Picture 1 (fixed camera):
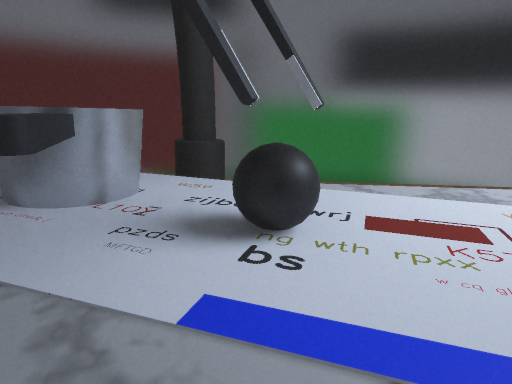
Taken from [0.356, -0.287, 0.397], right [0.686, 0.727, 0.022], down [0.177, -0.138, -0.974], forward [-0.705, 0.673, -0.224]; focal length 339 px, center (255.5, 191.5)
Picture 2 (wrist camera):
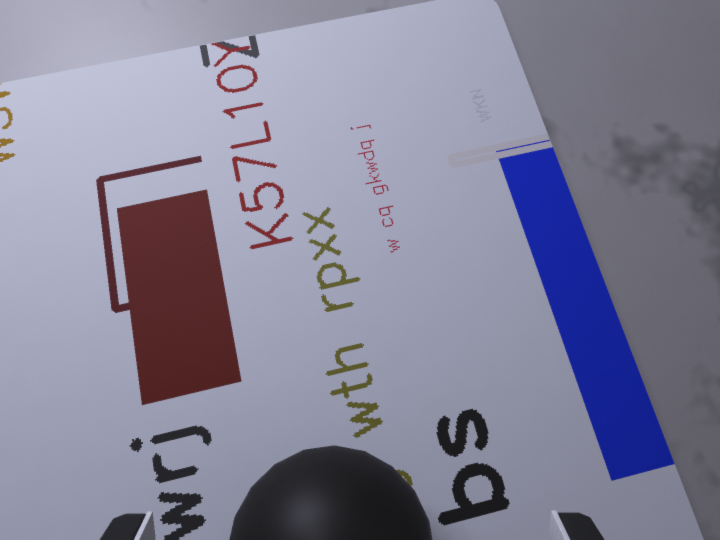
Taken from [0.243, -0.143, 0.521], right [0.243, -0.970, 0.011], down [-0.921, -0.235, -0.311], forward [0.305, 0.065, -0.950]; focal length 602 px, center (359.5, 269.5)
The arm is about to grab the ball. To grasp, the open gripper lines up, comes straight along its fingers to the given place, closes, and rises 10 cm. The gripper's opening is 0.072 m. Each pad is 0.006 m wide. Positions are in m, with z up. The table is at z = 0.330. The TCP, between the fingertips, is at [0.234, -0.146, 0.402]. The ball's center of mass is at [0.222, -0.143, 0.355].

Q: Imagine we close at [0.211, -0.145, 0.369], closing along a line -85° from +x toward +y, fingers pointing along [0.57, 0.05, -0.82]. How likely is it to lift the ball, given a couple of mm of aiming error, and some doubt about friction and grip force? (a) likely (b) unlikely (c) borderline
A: c

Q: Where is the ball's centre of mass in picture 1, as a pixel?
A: [276, 186]
